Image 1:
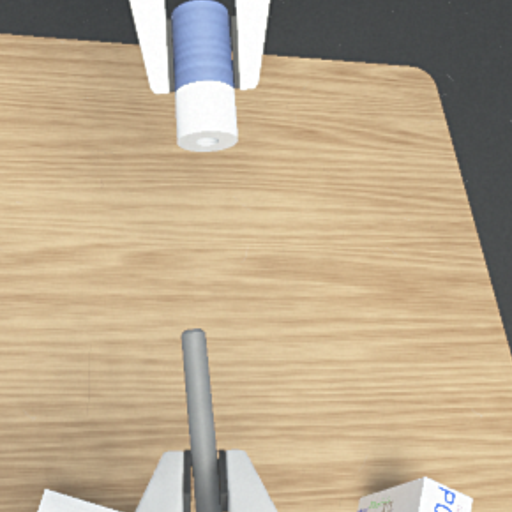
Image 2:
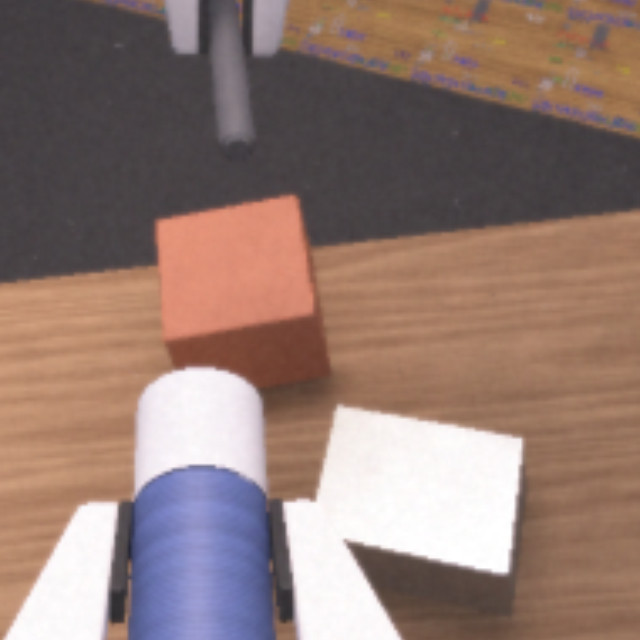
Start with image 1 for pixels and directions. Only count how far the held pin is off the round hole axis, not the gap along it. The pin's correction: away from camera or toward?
Away from the camera.

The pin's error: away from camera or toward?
Toward the camera.

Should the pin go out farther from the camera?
Yes

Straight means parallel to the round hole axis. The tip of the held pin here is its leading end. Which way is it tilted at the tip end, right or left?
left

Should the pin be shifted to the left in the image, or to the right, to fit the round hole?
It should be shifted to the right.
